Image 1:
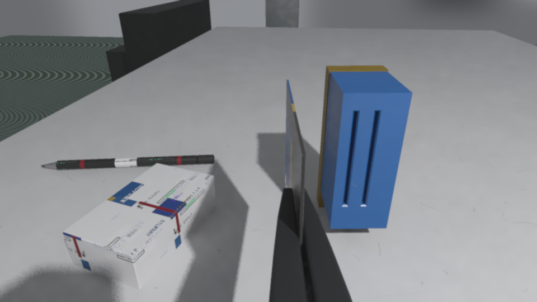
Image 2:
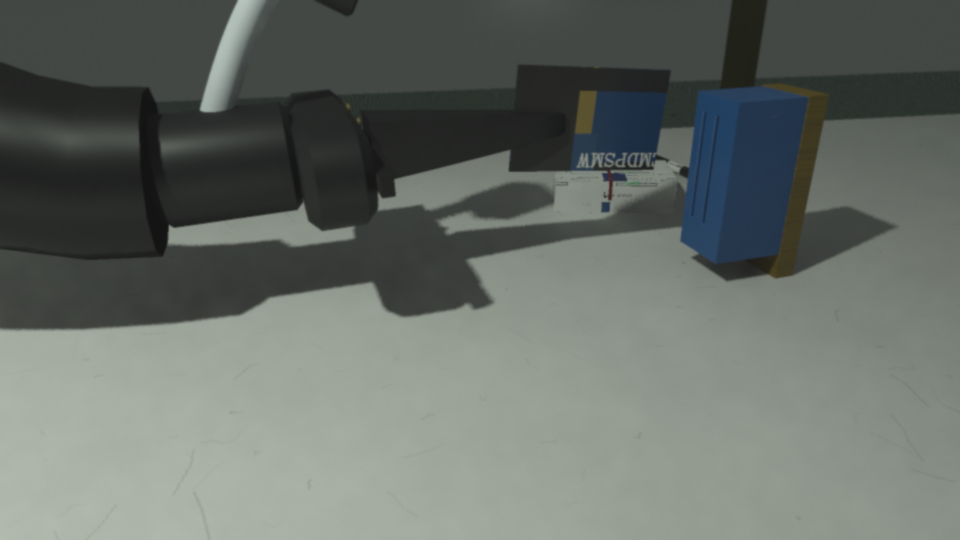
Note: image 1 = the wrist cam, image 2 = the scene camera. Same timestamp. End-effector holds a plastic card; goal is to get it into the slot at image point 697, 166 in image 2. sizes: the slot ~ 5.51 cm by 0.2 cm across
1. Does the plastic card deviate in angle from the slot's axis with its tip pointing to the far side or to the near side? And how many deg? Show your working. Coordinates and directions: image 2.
Tip at (661, 121)
50 mm back along its center line: (577, 120)
If it were straight, that would be at (577, 128)
The difference has a component of 0.6 px to the near side
At about 0.83 px/mm, that's 0.6 / 0.83 = 0.7 mm
Its tail end leans asin(0.7 / 50) = 1° that way, so its tip points to the far side
Final answer: 1 degree to the far side
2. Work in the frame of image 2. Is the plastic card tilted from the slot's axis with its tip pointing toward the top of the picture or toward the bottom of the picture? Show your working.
Tip at (661, 121)
50 mm back along its center line: (577, 120)
If it were straight, that would be at (577, 128)
The difference has a component of 8.0 px toward the top of the picture
At about 1.95 px/mm, that's 8.0 / 1.95 = 4.1 mm
Its tail end leans asin(4.1 / 50) = 5° that way, so its tip points toward the bottom of the picture
Final answer: down
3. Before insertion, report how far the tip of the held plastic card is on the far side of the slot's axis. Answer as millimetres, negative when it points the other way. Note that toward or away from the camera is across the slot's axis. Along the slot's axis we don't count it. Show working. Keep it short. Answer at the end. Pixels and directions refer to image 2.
Image 2: tip at (661, 121), slot at (697, 166)
Image 1: tip at (286, 135), slot at (350, 161)
Let g be the gap along the axis, d the offset away from image 2's camera, and s the offset downward in image 2
s ≈ -25.2 mm
In image 2 it looks 16.6 mm out along the axis: 0.83 g + 0.56 d + 0.02 s = 16.6
In image 1 it looks -22.8 mm across the axis (right is positive): -0.99 d - 0.16 s = -22.8
Solving: g = 2.3 mm, d = 27.1 mm
Final answer: +27.1
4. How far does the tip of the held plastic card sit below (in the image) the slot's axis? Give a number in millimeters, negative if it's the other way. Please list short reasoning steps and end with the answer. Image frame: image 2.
Tip at (661, 121), slot at (697, 166)
Gap along the axis ≈ 2.4 mm
Pushed straight in, it lands at (665, 121)
Its miss has a component of 48.5 px toward the top of the picture
Scale that way ≈ 1.92 px/mm
Offset = 48.5 / 1.92 = 25.3 mm
Final answer: -25.3
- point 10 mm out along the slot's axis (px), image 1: (354, 172)
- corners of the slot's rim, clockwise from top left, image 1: (354, 112), (358, 112), (346, 204), (343, 204)
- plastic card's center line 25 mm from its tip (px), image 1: (289, 155)
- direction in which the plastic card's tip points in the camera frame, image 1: [0.01, -0.38, 0.92]
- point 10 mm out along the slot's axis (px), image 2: (680, 168)
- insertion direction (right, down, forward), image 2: [0.95, -0.14, 0.27]
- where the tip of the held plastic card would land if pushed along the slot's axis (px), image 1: (286, 133)
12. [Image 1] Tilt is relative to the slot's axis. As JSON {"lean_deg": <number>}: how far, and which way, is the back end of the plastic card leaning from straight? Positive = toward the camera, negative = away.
{"lean_deg": 5}
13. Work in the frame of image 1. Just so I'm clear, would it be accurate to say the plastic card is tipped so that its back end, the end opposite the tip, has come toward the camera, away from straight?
Yes
